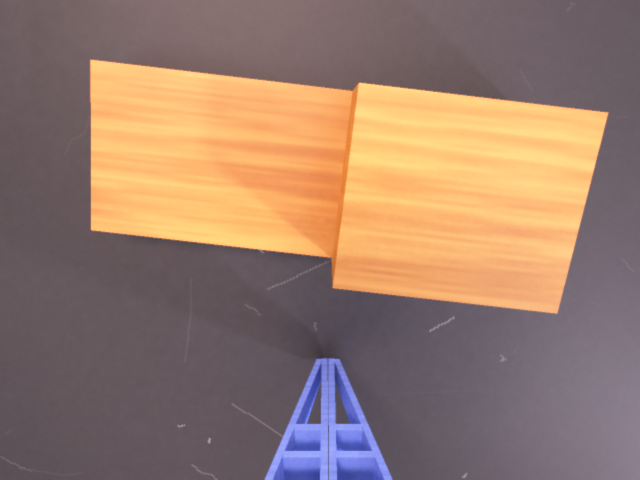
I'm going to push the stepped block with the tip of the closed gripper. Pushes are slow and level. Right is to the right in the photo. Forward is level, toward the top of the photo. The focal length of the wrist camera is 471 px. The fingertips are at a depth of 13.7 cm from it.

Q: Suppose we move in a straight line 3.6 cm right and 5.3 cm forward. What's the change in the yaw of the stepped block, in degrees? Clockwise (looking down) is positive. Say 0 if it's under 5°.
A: -23
